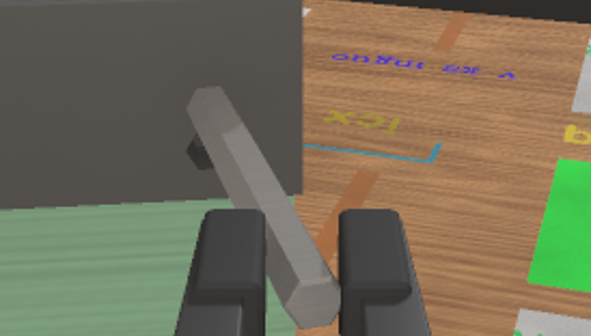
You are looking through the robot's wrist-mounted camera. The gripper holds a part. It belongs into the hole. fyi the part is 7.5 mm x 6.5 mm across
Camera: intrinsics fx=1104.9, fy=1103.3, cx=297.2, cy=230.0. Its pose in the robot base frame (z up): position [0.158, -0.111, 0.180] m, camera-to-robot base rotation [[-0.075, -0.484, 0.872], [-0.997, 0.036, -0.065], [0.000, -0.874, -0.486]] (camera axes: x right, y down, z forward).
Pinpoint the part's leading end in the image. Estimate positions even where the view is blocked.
(208, 105)

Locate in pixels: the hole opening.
(210, 150)

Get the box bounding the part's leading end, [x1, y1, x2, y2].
[189, 88, 227, 122]

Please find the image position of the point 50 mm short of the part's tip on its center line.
(291, 258)

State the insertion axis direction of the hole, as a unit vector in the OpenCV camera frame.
[-0.11, -0.48, 0.87]

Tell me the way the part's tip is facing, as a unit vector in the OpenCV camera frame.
[-0.27, -0.46, 0.84]

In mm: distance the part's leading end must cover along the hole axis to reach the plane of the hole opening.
0.7 mm

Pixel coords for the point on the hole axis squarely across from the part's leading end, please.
(210, 151)

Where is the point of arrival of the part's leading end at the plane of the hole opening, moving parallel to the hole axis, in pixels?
(208, 103)

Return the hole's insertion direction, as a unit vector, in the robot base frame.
[1.00, 0.03, 0.00]

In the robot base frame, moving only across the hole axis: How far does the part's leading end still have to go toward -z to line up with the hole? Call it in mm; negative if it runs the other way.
8.1

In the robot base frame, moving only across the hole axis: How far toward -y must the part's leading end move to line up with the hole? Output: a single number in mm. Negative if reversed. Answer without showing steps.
-0.1

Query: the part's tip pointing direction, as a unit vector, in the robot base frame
[0.98, 0.19, 0.00]

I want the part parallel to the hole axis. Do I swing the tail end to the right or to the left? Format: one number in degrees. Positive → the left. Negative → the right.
9

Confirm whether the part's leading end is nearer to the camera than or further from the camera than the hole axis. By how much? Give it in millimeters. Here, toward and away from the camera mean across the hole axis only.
Nearer, 8.1 mm

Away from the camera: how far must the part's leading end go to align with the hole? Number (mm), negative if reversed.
8.1

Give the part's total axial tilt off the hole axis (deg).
9°
